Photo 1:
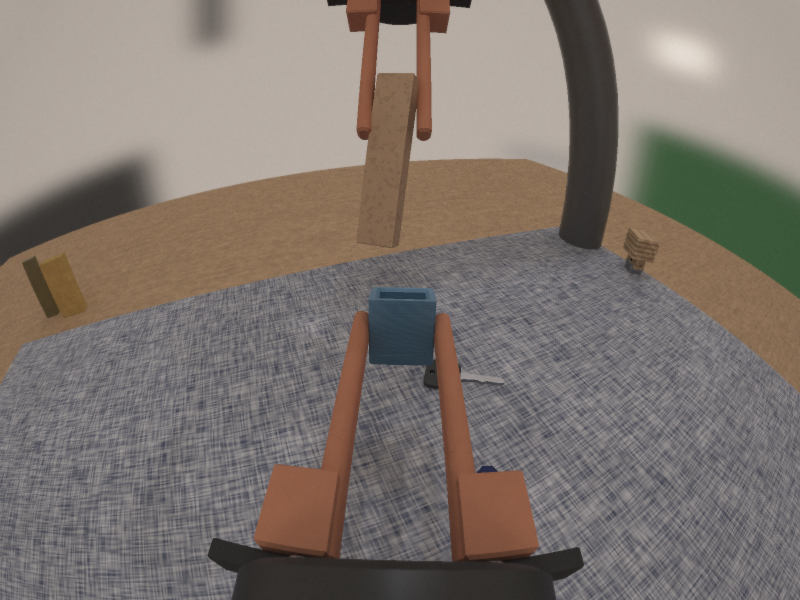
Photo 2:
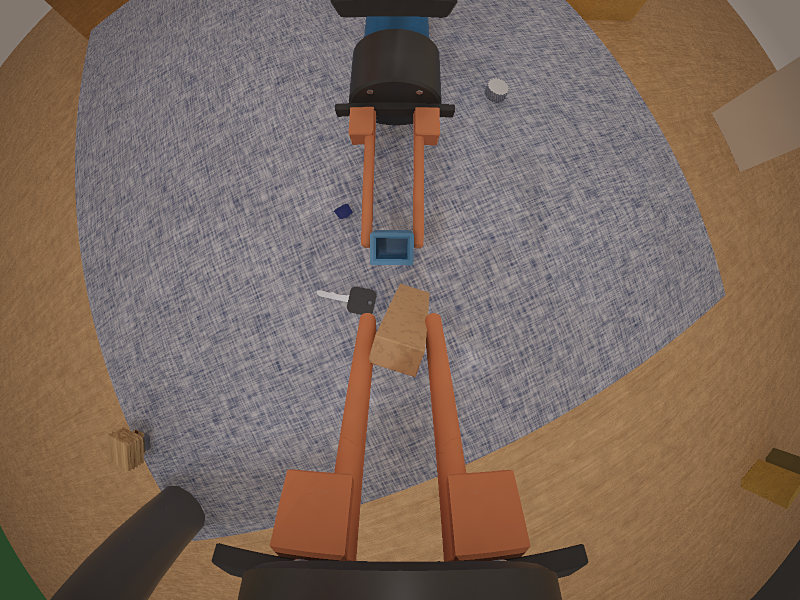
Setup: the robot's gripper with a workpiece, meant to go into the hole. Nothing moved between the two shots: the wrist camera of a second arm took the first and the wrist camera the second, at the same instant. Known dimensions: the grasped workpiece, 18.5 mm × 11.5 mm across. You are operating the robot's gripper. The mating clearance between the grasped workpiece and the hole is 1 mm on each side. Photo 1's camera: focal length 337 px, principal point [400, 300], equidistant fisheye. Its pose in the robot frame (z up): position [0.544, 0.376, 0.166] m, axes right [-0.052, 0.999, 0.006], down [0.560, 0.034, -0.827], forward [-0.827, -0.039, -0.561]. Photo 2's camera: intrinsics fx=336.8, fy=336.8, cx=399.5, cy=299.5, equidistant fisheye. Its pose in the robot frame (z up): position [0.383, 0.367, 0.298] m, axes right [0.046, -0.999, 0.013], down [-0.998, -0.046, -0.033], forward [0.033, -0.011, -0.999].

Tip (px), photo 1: [377, 244]
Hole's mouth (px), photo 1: [402, 293]
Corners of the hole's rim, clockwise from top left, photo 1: [380, 288], [425, 290], [427, 298], [377, 297]
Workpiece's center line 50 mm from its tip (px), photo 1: [389, 145]
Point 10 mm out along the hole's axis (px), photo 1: [403, 271]
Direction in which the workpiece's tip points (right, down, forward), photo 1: [-0.12, 0.95, 0.29]
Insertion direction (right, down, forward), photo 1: [-0.02, 0.96, 0.29]
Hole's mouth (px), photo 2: [391, 248]
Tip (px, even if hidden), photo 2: [412, 296]
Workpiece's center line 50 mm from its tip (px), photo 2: [404, 323]
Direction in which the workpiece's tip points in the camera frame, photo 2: [0.10, -0.26, 0.96]
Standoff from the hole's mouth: 18 mm
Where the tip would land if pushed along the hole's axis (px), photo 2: [411, 289]
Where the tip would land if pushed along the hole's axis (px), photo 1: [377, 278]

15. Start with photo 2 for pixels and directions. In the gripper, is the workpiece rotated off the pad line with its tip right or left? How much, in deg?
Right, 5.8°

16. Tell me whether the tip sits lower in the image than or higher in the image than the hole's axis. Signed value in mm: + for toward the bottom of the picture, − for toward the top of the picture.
27

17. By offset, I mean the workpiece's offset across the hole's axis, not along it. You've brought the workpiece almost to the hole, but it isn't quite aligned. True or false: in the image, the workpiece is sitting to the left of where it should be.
False

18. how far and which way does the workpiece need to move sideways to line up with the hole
13 mm left

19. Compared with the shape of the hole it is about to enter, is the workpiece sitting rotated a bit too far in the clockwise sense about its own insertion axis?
Yes

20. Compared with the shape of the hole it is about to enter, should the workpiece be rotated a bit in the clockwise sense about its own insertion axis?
No

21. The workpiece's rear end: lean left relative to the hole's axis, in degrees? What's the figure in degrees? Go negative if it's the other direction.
5.8

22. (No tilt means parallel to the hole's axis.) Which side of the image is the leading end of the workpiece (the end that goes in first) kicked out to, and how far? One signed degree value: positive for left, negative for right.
-5.8°

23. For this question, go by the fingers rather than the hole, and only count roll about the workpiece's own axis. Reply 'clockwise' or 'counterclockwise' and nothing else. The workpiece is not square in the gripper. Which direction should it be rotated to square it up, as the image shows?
counterclockwise

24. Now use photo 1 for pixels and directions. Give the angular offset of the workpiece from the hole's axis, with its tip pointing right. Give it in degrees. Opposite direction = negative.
-5.8

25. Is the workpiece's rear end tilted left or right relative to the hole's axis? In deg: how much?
Right, 5.8°
